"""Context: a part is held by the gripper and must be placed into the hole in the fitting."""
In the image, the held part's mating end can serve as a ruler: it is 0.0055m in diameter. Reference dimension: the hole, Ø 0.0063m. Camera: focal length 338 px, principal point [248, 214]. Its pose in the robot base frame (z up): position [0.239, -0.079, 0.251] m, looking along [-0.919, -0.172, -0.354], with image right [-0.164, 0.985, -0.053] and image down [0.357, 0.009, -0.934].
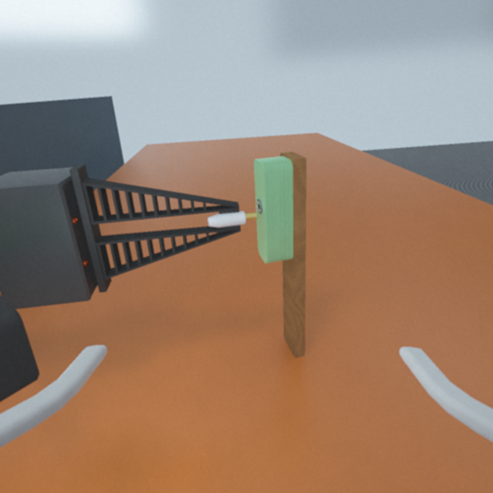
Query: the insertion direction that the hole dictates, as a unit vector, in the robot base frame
[-0.41, 0.91, 0.00]
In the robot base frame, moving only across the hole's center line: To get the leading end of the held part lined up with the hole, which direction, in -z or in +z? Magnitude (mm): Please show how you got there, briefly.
Move down in the image ≈ -7.5 mm, along [0.33, 0.15, -0.93]
Move away from the camera ≈ 4.2 mm, along [-0.85, -0.39, -0.36]
z: -7.5 × -0.93 + 4.2 × -0.36 = 5.5 mm
Final answer: +z, 5.5 mm
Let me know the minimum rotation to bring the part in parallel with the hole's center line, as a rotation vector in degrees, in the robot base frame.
[1, 1, 0]
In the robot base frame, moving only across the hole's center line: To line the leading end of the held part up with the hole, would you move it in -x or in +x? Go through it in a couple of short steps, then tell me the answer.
Move down in the image ≈ -7.5 mm, along [0.33, 0.15, -0.93]
Move away from the camera ≈ 4.2 mm, along [-0.85, -0.39, -0.36]
x: -7.5 × 0.33 + 4.2 × -0.85 = -6.0 mm
Final answer: -x
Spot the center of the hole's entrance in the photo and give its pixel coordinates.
[259, 206]
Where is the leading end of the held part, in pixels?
[256, 215]
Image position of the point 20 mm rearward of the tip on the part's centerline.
[233, 218]
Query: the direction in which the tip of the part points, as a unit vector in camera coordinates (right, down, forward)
[0.97, -0.12, 0.23]
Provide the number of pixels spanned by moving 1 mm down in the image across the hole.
1.2
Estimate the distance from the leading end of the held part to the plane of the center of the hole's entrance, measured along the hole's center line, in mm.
4.0 mm
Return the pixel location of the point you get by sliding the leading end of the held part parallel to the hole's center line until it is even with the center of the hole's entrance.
[261, 215]
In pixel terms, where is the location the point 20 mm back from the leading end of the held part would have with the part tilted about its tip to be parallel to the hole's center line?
[233, 219]
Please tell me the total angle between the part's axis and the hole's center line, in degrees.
1°
